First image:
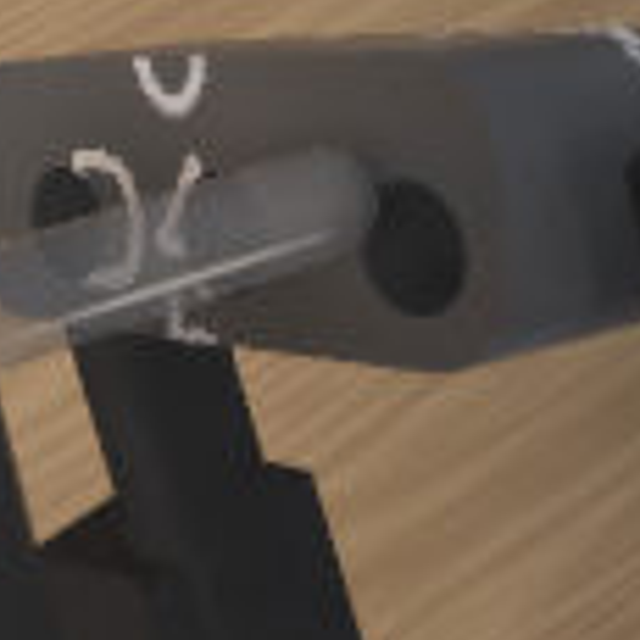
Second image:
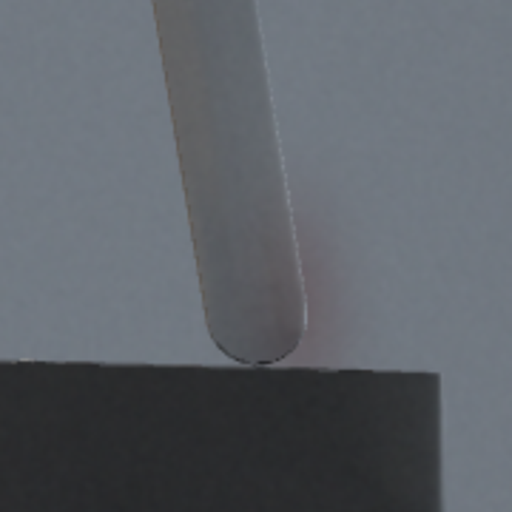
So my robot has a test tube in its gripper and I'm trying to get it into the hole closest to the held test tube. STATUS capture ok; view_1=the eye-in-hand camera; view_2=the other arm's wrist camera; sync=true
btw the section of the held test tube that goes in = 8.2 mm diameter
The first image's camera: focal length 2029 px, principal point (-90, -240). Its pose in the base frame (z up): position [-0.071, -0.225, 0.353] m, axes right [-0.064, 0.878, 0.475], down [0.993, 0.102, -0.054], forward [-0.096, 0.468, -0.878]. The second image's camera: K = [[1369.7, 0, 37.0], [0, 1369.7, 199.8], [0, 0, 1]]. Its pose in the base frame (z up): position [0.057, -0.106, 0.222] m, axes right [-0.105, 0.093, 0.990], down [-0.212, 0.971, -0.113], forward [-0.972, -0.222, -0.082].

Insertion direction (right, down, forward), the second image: [-0.03, 0.99, -0.11]
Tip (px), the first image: (364, 188)
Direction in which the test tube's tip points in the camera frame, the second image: [0.17, 0.99, 0.03]
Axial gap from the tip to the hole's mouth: 0 mm
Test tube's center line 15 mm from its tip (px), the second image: (234, 181)
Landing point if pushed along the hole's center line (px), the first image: (368, 187)
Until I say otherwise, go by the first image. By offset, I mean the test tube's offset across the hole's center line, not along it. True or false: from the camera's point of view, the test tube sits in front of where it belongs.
False
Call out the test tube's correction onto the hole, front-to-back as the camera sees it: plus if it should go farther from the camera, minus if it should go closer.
-3 mm
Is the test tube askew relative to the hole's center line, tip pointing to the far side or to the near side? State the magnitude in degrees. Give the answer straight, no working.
12.5° to the near side
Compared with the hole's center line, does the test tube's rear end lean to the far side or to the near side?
Far side
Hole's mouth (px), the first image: (411, 248)
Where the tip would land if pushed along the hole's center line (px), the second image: (264, 367)
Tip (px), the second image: (264, 363)
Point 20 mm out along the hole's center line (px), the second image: (321, 116)
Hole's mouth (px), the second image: (320, 369)
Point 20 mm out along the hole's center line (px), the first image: (221, 286)
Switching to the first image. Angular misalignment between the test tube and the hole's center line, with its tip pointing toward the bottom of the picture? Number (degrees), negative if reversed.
-6.1
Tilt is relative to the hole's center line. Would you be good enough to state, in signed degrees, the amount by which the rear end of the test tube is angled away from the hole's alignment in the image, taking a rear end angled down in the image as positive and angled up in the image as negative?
+6.1°
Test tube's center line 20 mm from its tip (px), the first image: (149, 257)
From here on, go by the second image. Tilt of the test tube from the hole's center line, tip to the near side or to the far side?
Far side
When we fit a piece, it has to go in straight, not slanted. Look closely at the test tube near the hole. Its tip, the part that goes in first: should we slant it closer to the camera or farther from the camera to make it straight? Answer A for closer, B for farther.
A
